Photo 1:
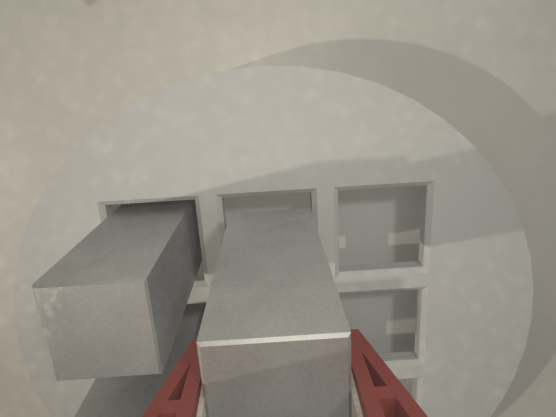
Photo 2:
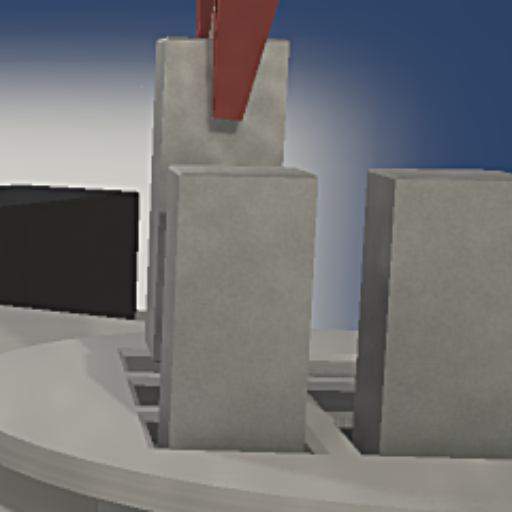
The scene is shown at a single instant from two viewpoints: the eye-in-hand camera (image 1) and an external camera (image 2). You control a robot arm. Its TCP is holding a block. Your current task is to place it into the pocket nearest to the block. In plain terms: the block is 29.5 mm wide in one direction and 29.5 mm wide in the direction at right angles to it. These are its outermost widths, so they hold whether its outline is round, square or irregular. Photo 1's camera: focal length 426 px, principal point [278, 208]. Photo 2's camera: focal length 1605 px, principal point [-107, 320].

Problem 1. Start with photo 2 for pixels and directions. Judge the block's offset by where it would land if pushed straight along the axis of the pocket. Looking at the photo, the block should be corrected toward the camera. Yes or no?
Yes

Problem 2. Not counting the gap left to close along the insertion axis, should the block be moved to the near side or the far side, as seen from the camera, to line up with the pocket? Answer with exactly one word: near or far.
near

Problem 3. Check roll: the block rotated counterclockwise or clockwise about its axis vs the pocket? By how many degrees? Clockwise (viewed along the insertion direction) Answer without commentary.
0°

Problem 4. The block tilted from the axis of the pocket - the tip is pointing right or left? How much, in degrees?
0°
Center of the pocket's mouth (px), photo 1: [269, 238]
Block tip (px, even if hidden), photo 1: [272, 246]
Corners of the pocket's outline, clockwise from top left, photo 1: [221, 199], [311, 193], [314, 275], [229, 281]
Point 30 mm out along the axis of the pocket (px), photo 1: [270, 271]
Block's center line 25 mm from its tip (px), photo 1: [273, 276]
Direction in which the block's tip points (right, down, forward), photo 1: [-0.03, -0.30, 0.95]
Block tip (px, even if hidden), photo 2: [206, 354]
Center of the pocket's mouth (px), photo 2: [207, 392]
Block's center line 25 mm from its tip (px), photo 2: [210, 257]
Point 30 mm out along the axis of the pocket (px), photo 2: [211, 277]
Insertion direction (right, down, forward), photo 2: [-0.01, 0.99, 0.15]
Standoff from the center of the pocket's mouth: 9.9 mm
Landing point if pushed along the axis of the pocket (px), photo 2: [204, 391]
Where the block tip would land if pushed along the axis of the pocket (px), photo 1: [272, 237]
